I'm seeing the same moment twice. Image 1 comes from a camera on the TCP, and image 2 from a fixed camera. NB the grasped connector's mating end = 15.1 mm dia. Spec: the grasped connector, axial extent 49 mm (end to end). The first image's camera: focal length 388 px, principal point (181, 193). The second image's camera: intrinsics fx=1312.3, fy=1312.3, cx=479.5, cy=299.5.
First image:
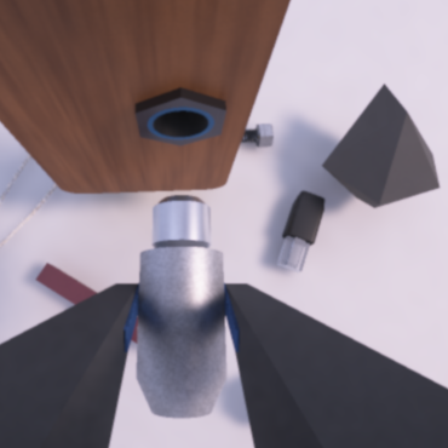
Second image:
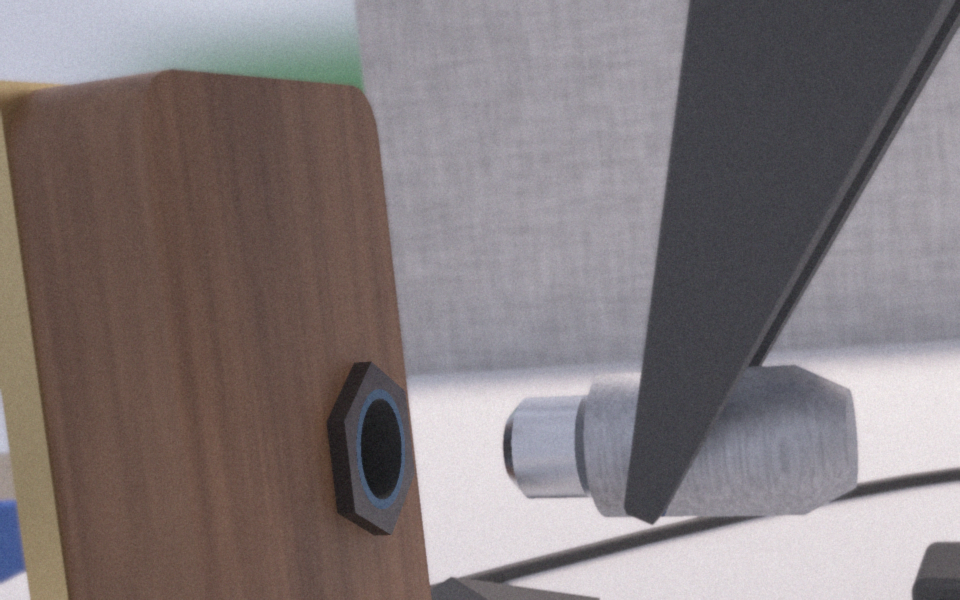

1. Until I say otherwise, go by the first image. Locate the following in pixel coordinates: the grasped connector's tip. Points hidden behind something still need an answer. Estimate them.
(181, 201)
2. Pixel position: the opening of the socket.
(180, 124)
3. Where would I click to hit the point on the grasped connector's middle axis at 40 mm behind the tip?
(181, 366)
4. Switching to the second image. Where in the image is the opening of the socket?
(381, 448)
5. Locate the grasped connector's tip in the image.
(515, 448)
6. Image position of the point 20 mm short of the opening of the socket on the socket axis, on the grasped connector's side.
(503, 443)
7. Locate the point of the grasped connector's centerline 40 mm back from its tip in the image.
(785, 440)
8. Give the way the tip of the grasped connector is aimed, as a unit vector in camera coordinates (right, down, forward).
[-0.93, 0.07, 0.37]
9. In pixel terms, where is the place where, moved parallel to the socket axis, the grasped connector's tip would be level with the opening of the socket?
(380, 453)
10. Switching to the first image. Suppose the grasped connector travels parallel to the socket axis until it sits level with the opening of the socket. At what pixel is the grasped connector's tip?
(178, 125)
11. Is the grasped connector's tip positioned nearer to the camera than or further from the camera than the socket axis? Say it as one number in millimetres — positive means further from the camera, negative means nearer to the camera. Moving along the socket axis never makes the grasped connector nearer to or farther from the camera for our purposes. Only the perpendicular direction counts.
0.6
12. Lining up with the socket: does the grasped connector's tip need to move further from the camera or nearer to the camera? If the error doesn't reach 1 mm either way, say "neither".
neither
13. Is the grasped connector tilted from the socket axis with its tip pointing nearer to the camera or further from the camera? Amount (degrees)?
further, 0.1 degrees
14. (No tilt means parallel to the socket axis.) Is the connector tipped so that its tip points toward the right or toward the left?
Its tip points toward the right.
